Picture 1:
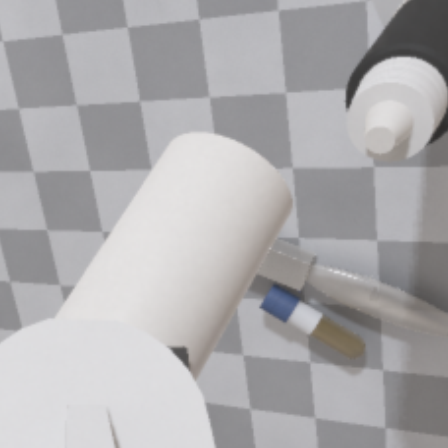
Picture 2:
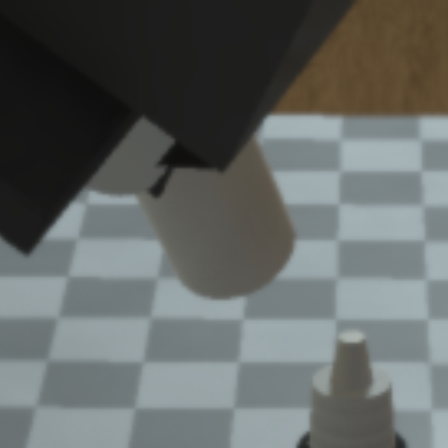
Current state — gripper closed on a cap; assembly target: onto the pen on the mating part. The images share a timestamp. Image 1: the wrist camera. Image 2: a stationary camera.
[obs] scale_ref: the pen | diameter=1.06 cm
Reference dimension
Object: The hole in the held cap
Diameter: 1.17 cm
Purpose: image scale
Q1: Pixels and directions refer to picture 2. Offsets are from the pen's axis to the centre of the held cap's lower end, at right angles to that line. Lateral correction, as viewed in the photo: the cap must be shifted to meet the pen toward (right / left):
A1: Right

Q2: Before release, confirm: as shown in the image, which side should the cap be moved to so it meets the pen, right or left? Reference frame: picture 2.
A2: Right

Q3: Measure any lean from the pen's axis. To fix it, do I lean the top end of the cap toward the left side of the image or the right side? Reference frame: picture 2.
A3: Right side

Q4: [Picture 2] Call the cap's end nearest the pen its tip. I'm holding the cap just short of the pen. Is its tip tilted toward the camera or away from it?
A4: Away from the camera.
